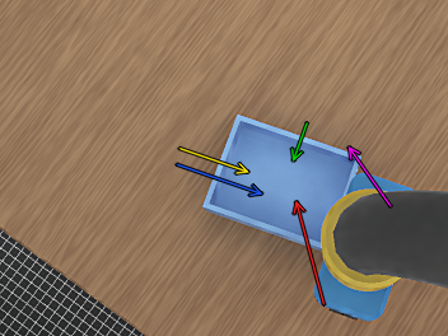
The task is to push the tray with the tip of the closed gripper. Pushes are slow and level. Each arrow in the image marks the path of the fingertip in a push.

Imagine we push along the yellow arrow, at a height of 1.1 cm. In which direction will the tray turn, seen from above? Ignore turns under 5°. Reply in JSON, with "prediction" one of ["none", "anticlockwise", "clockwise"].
{"prediction": "none"}
